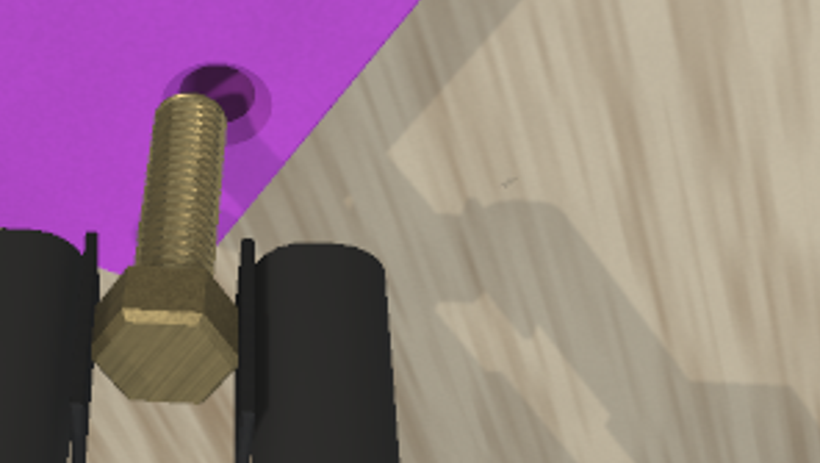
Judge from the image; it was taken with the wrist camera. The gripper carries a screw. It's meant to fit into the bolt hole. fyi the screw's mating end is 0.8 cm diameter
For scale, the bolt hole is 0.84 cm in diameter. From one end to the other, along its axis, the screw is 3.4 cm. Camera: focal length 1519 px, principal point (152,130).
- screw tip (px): (190,118)
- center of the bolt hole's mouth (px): (216,105)
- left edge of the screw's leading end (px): (155,116)
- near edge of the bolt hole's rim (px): (217,75)
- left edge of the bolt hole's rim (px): (178,104)
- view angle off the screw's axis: 41°
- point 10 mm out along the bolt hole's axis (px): (215,167)
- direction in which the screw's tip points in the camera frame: [0.09, -0.65, 0.75]
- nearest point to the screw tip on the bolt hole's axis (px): (216,114)
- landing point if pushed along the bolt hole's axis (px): (190,109)
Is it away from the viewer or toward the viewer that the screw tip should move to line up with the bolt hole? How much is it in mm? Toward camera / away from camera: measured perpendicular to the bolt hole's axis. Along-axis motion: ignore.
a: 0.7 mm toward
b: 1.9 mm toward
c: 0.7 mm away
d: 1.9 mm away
a
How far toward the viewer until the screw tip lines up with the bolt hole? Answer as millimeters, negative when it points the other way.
0.7
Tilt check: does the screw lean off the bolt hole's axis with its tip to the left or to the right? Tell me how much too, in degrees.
right, 3°
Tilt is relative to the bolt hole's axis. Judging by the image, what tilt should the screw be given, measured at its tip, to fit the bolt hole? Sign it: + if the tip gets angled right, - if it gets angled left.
-3°
